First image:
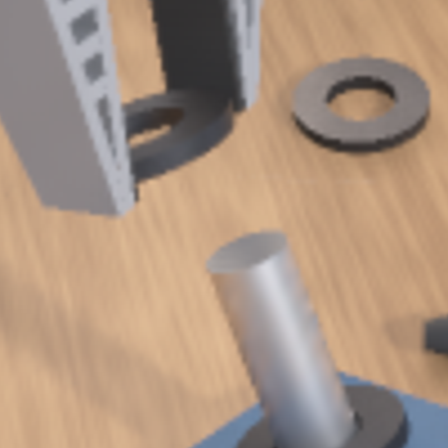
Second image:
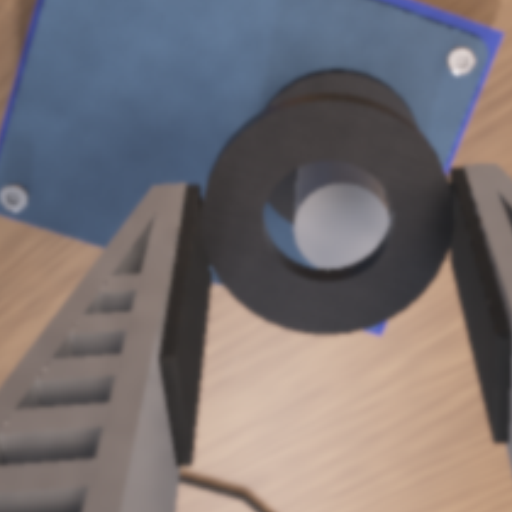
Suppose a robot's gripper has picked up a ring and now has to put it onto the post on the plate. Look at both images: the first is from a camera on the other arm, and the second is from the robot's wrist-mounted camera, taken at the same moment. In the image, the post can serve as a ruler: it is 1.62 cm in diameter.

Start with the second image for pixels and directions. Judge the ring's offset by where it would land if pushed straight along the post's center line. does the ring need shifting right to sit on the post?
yes
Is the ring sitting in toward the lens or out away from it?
in
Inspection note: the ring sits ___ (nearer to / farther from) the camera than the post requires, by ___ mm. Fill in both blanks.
Nearer to, 12.2 mm
